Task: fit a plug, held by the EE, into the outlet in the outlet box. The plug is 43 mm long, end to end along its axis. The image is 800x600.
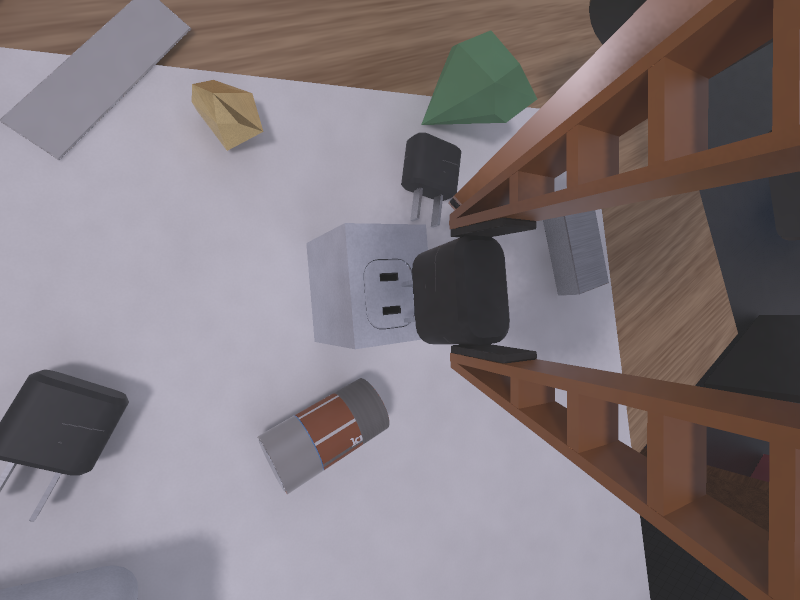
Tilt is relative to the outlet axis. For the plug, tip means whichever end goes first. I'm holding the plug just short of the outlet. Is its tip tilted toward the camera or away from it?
Away from the camera.
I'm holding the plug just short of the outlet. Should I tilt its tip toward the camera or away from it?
Toward the camera.
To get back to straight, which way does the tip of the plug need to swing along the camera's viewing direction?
Toward the camera
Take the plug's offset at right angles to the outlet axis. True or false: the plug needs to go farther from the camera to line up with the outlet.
False
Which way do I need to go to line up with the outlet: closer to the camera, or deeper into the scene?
Closer to the camera.
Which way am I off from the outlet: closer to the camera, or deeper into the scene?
Deeper into the scene.
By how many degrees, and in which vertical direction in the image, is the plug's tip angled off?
4° down
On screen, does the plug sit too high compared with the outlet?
No
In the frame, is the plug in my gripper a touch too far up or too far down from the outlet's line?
down
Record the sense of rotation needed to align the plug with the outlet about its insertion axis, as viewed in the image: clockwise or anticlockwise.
anticlockwise
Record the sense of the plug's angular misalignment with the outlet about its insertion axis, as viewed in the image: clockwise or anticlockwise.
clockwise
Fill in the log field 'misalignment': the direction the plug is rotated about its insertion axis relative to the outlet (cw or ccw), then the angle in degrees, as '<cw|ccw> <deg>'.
cw 3
